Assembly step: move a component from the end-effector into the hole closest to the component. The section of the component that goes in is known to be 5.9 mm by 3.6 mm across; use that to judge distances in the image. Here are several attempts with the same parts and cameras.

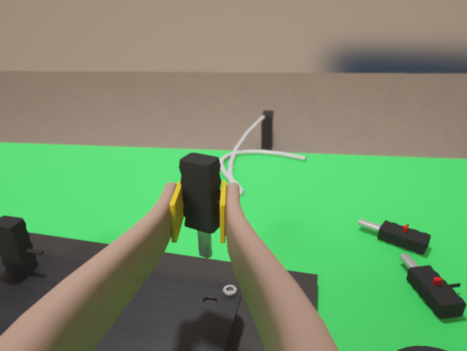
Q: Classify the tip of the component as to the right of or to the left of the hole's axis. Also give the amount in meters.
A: Left, 0.0007 m
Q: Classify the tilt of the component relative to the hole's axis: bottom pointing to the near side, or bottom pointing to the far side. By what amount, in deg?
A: 0°
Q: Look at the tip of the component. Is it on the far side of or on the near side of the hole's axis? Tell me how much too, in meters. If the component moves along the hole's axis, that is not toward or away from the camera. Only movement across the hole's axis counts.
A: Near side, 0.0013 m
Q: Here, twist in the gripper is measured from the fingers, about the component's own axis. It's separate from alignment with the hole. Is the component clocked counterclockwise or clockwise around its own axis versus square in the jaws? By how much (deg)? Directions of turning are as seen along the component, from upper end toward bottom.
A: Clockwise, 28°
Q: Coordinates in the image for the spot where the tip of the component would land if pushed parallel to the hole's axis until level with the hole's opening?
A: (208,302)
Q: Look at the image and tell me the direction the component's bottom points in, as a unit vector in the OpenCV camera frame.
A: [0.02, 0.90, 0.43]
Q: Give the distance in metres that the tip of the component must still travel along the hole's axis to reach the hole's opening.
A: 0.0264 m

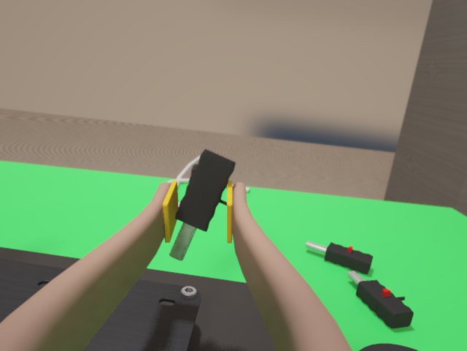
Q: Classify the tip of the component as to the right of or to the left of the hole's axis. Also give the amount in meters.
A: Right, 0.0020 m
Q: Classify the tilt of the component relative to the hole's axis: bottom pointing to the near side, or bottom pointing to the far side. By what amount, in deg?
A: Near side, 9°
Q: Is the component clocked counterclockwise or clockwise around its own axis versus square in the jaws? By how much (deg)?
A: Clockwise, 1°
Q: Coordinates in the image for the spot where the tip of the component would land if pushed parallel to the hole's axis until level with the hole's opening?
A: (172,301)
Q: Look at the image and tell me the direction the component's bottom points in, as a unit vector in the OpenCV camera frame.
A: [-0.41, 0.91, 0.07]
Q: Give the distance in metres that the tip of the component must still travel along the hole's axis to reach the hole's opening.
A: 0.0200 m

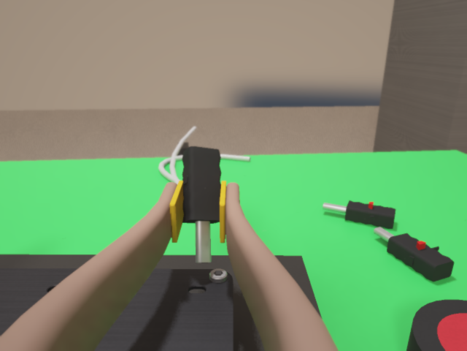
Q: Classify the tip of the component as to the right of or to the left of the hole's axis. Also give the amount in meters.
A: Right, 0.0026 m
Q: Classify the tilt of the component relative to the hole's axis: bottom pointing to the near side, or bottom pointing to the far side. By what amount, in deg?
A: Near side, 35°
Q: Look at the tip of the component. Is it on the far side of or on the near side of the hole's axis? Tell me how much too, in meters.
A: Far side, 0.0057 m
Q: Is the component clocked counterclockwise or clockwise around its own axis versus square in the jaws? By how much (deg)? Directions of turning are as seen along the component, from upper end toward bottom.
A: Counterclockwise, 28°
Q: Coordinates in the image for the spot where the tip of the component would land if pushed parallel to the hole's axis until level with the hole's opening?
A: (203,279)
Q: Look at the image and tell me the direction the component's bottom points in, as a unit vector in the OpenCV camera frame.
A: [0.04, 0.97, -0.25]
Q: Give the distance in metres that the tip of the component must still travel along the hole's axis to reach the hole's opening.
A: 0.0071 m

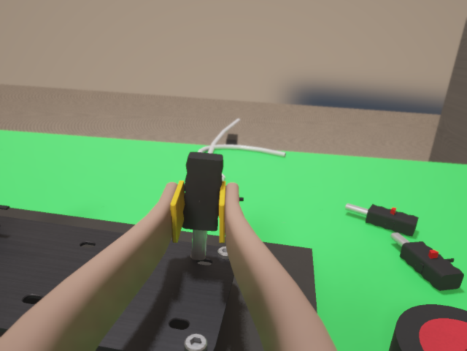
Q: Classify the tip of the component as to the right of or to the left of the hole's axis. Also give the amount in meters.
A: Left, 0.0026 m
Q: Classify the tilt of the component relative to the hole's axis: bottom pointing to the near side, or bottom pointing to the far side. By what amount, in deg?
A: Near side, 2°
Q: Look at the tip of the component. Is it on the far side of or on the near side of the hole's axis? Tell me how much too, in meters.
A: Far side, 0.0021 m
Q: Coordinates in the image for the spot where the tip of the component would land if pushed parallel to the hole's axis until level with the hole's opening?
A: (198,258)
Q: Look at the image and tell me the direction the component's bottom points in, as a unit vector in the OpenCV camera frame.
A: [-0.10, 0.94, 0.32]
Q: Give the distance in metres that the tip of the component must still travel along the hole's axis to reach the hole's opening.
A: 0.0003 m

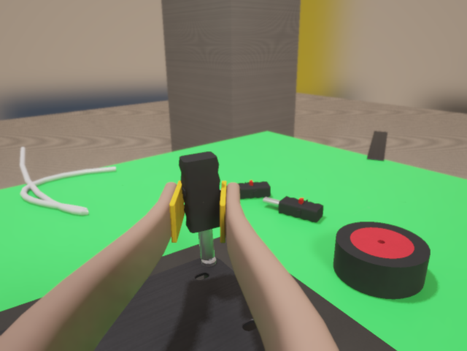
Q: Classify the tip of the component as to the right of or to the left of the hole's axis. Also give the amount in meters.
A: Right, 0.0027 m
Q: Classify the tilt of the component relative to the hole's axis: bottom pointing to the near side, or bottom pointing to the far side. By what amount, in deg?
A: 0°
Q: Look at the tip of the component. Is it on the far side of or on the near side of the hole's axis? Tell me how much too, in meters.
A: Near side, 0.0023 m
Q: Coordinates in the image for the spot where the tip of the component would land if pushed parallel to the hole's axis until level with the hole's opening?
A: (208,278)
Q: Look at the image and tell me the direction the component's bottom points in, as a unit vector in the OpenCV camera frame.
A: [0.06, 0.93, 0.35]
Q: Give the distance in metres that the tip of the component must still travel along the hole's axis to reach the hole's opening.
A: 0.0104 m

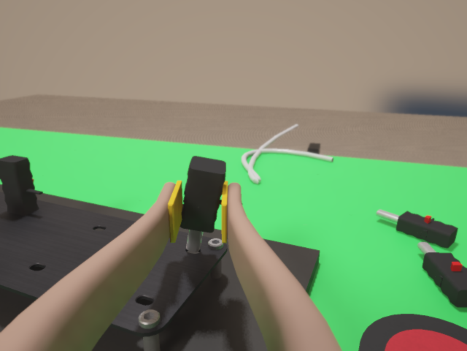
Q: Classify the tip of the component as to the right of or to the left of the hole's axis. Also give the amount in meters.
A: 0.0000 m
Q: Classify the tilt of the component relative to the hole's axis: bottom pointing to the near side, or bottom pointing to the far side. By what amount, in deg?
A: Far side, 16°
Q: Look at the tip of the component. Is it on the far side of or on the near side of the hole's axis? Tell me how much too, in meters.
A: 0.0000 m
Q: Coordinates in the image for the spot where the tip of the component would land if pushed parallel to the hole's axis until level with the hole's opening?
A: (193,250)
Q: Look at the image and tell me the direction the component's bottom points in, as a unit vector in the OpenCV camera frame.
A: [-0.19, 0.81, 0.56]
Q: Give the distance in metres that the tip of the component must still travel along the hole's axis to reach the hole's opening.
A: 0.0009 m

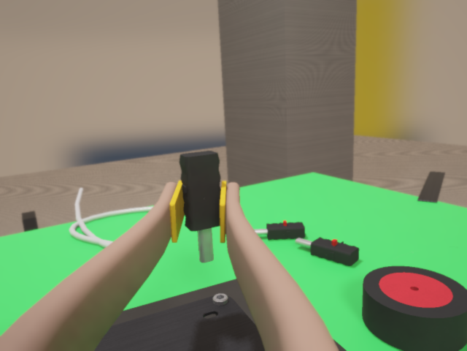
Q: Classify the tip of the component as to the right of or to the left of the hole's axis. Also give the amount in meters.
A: 0.0000 m
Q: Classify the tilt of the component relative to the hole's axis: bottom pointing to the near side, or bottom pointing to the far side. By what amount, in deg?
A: 0°
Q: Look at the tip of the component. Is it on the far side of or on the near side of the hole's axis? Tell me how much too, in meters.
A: Far side, 0.0001 m
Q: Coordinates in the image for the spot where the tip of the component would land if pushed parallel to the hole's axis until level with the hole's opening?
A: (210,314)
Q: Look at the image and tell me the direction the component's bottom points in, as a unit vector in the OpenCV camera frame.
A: [0.05, 0.97, 0.22]
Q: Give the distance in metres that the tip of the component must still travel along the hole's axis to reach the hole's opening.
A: 0.0240 m

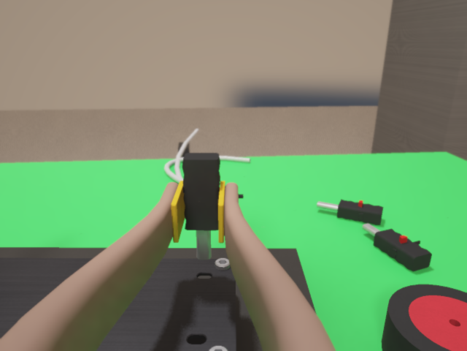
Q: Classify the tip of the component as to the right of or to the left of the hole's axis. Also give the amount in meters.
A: 0.0000 m
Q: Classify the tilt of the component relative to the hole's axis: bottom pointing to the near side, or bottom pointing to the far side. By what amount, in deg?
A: 0°
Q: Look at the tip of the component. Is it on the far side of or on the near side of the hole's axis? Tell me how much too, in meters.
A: 0.0000 m
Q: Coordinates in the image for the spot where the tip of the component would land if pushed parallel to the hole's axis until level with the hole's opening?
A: (204,275)
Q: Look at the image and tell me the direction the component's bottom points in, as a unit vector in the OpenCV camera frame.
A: [-0.01, 0.94, 0.34]
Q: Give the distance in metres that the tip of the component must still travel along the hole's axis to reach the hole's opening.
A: 0.0086 m
